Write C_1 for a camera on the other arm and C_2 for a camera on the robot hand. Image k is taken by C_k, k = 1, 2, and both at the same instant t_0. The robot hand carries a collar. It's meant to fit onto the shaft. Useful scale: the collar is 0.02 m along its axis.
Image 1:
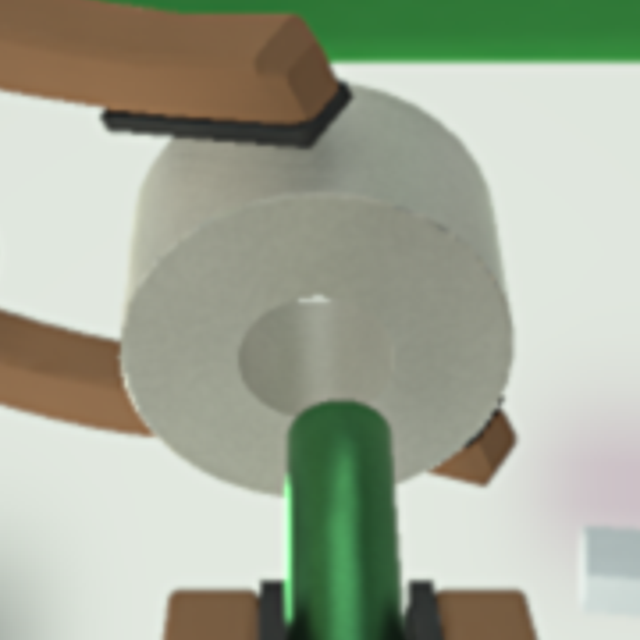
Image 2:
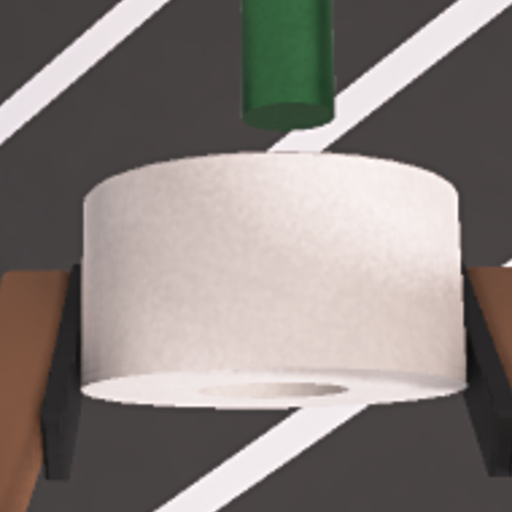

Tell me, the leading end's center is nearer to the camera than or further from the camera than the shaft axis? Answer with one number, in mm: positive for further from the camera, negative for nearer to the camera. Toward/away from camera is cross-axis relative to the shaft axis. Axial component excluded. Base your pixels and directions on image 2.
-1.3
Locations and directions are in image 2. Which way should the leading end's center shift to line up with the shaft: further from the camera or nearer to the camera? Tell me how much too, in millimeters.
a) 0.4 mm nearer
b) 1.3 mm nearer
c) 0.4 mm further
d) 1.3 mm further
d
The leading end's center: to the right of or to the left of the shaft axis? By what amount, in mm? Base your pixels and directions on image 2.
Left, 2.2 mm
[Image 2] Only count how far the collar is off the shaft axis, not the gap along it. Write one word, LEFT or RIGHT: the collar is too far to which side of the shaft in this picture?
LEFT
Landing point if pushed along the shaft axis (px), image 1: [318, 427]
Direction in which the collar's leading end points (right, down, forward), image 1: [0.00, 0.71, -0.70]
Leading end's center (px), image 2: [269, 203]
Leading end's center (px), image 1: [316, 360]
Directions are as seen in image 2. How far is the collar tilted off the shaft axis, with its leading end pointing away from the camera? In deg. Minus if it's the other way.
0
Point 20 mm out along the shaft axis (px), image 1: [335, 311]
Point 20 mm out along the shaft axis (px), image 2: [292, 297]
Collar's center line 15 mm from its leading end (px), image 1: [314, 270]
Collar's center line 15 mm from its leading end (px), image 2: [272, 342]
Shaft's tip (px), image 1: [339, 439]
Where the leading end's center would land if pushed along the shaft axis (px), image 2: [268, 114]
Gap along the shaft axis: 10.0 mm
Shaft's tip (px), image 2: [288, 117]
